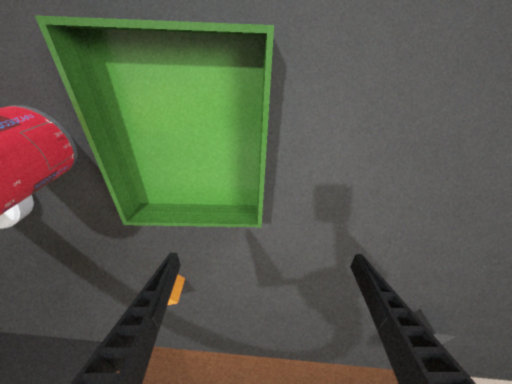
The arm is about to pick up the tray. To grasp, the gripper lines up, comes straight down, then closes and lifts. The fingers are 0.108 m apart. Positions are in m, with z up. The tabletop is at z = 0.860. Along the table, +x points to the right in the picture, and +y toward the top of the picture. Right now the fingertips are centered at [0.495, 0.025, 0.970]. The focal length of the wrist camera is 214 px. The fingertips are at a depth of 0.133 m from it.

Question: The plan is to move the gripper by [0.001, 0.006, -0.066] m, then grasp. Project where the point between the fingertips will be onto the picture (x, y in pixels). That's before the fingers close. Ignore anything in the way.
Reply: [264, 192]

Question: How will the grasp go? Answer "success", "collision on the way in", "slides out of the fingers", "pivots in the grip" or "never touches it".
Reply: never touches it
